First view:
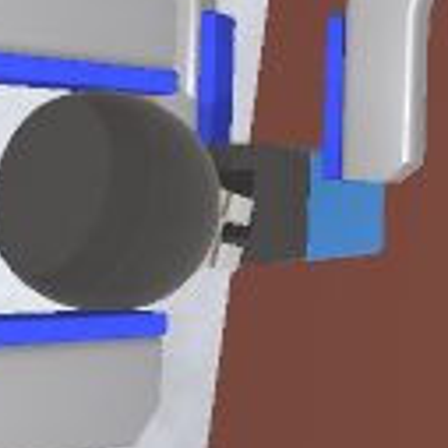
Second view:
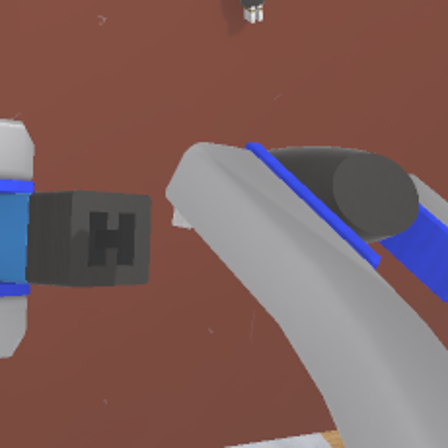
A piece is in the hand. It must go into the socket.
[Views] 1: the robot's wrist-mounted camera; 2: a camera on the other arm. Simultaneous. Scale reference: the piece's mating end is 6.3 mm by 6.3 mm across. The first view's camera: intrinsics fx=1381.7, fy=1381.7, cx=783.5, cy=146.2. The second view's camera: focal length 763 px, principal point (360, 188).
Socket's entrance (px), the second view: (112, 239)
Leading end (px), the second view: (197, 203)

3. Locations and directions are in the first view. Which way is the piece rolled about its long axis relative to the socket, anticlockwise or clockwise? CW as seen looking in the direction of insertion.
Clockwise

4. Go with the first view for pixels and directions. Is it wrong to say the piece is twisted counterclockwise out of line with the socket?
Yes
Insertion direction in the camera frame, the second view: [-0.81, 0.03, 0.59]
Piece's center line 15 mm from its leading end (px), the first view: (136, 209)

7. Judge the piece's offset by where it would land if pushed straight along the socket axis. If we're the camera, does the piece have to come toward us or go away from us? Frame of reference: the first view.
away from us

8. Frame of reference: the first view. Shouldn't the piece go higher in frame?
Yes

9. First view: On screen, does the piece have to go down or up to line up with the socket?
Up
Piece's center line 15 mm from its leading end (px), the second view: (281, 199)
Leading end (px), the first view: (210, 230)

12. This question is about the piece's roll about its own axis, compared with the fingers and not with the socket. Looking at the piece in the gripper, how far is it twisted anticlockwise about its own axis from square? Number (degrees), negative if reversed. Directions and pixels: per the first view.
-8.8
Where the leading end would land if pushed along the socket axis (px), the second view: (129, 205)
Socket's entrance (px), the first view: (217, 202)

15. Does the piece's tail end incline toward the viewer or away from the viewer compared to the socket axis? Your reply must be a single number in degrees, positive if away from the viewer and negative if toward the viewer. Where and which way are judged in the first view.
-0.4
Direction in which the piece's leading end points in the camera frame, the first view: [-0.04, 0.17, 0.99]

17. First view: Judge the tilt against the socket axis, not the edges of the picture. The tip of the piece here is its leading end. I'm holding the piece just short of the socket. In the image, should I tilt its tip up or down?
Up
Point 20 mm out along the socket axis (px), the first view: (123, 200)
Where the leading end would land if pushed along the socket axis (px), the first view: (261, 228)
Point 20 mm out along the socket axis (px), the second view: (225, 240)
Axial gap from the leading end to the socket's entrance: 12.7 mm
